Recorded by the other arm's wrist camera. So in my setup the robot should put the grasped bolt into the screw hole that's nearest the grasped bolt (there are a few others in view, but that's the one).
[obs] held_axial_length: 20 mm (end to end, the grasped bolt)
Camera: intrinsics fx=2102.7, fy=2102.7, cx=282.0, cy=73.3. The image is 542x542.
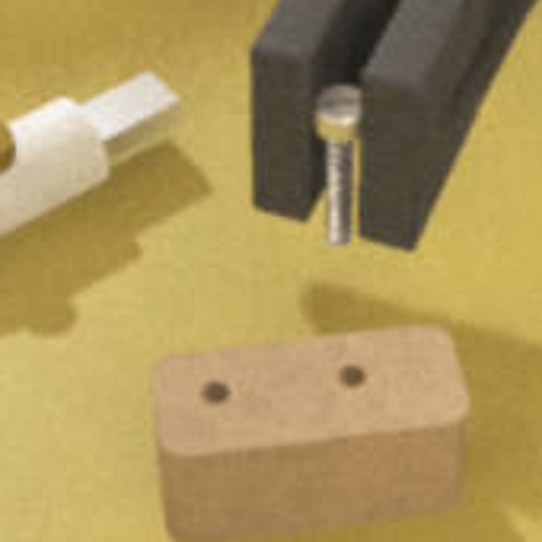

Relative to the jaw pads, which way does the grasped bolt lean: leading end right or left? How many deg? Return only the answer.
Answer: 0°
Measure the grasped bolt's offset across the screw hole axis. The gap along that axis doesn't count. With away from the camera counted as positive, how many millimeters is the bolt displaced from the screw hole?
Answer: -4.9 mm
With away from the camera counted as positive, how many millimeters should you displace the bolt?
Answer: 4.9 mm
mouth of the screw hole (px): [352, 376]
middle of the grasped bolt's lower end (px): [338, 237]
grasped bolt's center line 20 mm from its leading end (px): [341, 105]
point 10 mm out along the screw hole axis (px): [353, 321]
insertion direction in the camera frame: [0.00, 0.74, 0.67]
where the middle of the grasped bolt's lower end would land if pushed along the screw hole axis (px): [334, 407]
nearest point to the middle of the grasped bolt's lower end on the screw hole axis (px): [357, 206]
